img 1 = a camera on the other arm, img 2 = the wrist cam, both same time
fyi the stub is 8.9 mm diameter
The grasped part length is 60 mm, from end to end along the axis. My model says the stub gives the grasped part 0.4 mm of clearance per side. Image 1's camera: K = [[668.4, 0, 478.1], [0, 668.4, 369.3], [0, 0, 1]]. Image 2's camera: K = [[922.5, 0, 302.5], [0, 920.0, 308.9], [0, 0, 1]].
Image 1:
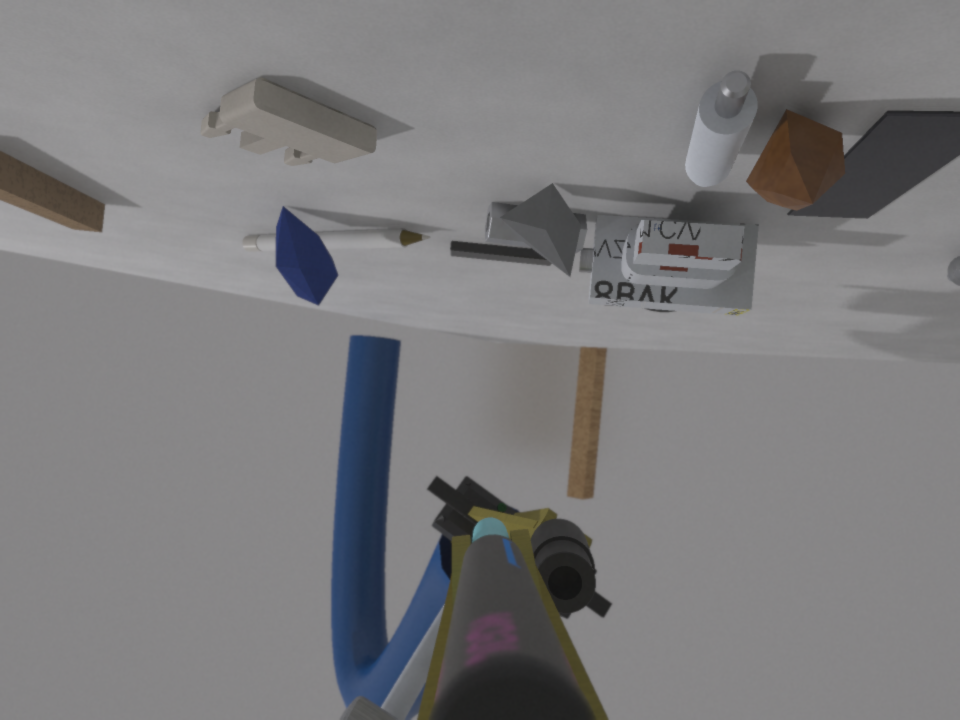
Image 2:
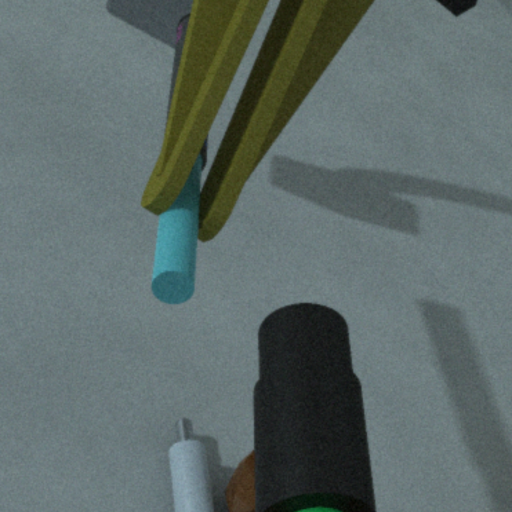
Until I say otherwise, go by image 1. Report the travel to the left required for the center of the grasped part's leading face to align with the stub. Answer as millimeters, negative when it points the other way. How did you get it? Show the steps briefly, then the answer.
Leading end at [565, 582], stub at [490, 534]
Gap along the axis ≈ 17.3 mm
Pushed straight on, it lands at [573, 594]
Its miss has a component of 82.4 px to the right
Scale that way ≈ 3.85 px/mm
Offset = 82.4 / 3.85 = 21.4 mm
Answer: 21.4
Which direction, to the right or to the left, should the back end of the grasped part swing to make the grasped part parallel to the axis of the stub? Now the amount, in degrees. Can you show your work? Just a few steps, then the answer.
Leading end at [565, 582]
50 mm back along its center line: [557, 541]
If it were straight, that would be at [548, 557]
The difference has a component of 9.7 px to the right
At about 2.8 px/mm, that's 9.7 / 2.8 = 3.5 mm
Its back end leans asin(3.5 / 50) = 4° that way, so its leading end points to the left
Answer: Left, 4°
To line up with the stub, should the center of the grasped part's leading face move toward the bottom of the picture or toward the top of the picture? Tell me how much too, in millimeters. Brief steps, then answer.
Leading end at [565, 582], stub at [490, 534]
Gap along the axis ≈ 17.3 mm
Pushed straight on, it lands at [573, 594]
Its miss has a component of 60.0 px toward the bottom of the picture
Scale that way ≈ 3.97 px/mm
Offset = 60.0 / 3.97 = 15.1 mm
Answer: Up, 15.1 mm
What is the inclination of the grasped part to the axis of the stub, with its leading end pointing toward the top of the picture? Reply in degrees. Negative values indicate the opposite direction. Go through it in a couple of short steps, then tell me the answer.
Leading end at [565, 582]
50 mm back along its center line: [557, 541]
If it were straight, that would be at [548, 557]
The difference has a component of 16.3 px toward the top of the picture
At about 2.87 px/mm, that's 16.3 / 2.87 = 5.7 mm
Its back end leans asin(5.7 / 50) = 7° that way, so its leading end points toward the bottom of the picture
Answer: -7
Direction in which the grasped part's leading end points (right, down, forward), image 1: [-0.08, -0.02, -1.00]
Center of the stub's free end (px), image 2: [172, 287]
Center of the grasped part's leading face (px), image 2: [303, 332]
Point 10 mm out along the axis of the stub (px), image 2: [170, 318]
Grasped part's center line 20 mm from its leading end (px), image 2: [309, 416]
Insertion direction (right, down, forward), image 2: [-0.05, -0.64, 0.77]
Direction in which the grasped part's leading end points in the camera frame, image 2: [-0.05, -0.73, 0.68]
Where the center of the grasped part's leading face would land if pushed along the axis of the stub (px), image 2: [298, 278]
